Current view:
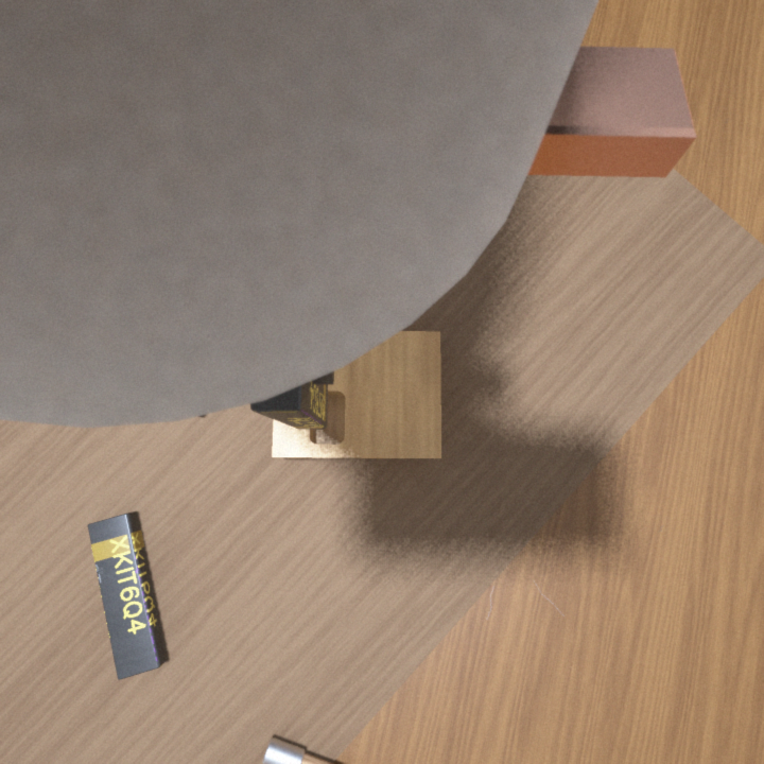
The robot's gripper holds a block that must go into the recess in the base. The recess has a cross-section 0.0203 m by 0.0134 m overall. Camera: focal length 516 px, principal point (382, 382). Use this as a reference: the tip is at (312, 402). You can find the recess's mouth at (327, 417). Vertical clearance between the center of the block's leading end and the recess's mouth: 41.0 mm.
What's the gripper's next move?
It's lined up and straight, so guide it straight in.
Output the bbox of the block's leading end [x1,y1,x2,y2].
[296, 376, 326, 428]
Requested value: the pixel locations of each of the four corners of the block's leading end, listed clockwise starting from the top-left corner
(298, 376), (326, 377), (325, 428), (296, 428)
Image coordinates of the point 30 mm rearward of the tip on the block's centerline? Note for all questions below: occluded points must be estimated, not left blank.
(298, 389)
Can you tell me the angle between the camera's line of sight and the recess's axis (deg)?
7 deg
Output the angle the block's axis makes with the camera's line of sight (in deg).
9 deg
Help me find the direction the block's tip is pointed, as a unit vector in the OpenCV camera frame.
[-0.02, 0.15, 0.99]
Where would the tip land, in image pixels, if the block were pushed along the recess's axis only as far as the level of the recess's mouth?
(324, 414)
